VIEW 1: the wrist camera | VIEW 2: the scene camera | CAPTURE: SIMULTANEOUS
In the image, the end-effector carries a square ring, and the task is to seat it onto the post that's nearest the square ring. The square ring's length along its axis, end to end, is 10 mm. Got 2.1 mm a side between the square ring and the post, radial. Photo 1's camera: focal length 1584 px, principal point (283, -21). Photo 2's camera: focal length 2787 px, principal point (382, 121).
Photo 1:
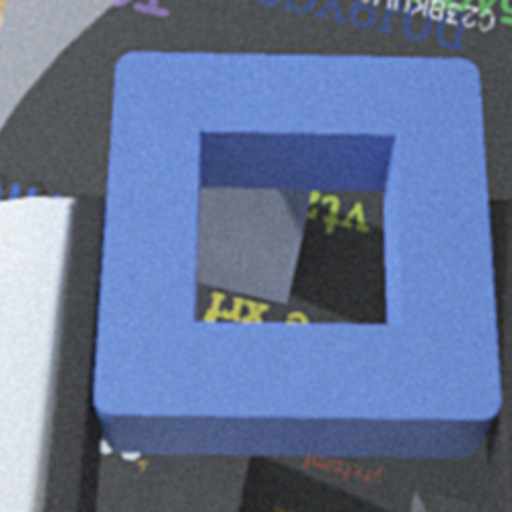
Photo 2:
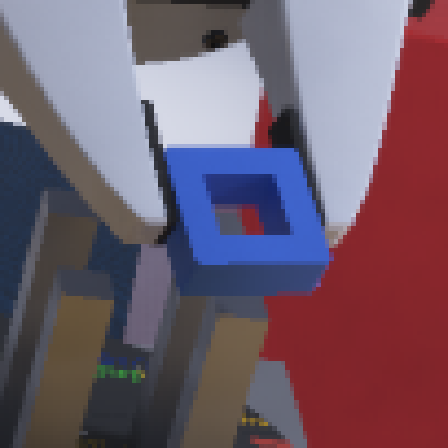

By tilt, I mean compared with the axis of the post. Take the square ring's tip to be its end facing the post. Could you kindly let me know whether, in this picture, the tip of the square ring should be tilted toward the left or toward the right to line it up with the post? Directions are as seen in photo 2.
The tip should be tilted toward the right.
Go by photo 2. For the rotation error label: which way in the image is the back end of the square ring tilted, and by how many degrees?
Right, 8.4°
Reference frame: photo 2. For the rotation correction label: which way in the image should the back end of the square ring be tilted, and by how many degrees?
Left, 8.4°
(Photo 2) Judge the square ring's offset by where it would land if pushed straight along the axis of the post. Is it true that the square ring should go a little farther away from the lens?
No
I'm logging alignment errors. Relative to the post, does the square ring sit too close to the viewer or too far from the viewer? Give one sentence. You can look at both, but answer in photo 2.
It sits too far from the viewer.
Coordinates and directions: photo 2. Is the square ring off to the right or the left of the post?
It's off to the left.
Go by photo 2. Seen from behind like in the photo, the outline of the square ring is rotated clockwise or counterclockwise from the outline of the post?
counterclockwise
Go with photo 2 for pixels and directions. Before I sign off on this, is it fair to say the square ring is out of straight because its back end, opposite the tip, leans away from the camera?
No
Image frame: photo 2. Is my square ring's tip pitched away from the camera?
Yes.
